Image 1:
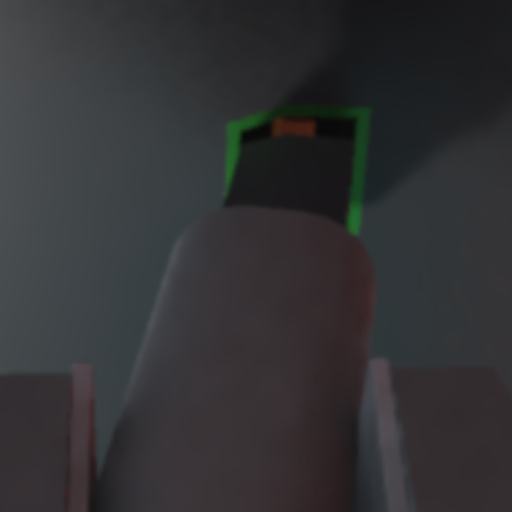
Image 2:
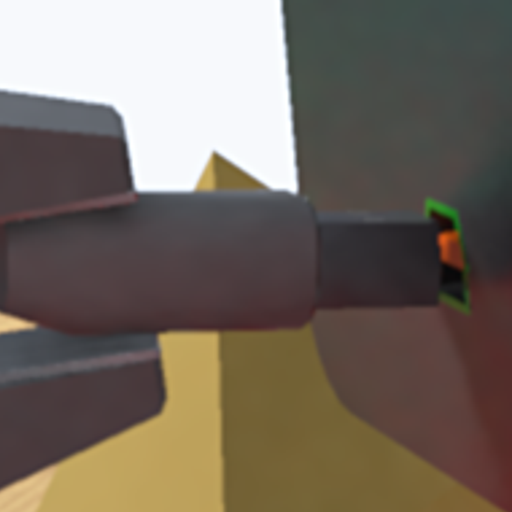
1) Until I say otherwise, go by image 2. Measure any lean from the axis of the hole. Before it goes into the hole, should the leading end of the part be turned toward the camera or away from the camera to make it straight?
toward

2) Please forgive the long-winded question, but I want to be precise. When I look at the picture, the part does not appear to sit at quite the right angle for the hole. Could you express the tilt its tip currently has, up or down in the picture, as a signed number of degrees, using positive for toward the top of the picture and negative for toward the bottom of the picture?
-8°

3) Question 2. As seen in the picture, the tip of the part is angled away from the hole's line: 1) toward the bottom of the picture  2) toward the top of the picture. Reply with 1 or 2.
1

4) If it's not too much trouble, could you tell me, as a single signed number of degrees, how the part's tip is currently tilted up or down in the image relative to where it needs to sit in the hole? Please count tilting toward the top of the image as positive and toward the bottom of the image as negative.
-8°
